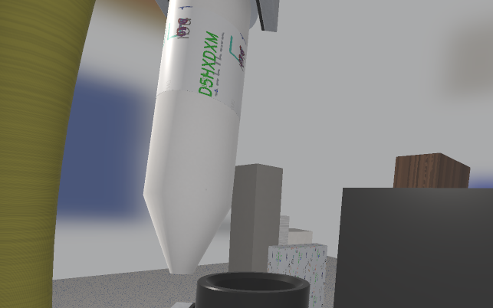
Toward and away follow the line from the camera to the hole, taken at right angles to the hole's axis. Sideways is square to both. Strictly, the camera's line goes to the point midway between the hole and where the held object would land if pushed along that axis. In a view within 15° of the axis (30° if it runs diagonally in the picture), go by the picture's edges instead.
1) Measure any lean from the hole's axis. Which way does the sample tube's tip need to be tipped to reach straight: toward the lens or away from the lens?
Away from the lens, by 5°.
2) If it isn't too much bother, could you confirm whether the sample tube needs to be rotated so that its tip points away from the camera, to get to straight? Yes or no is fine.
Yes
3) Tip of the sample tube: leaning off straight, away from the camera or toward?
Toward
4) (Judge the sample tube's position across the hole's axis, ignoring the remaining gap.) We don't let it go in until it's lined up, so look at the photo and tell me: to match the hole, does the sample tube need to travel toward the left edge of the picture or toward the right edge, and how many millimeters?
Toward the right edge, 25.0 mm
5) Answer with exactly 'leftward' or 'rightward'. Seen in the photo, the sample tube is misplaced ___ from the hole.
leftward
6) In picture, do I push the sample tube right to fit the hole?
Yes
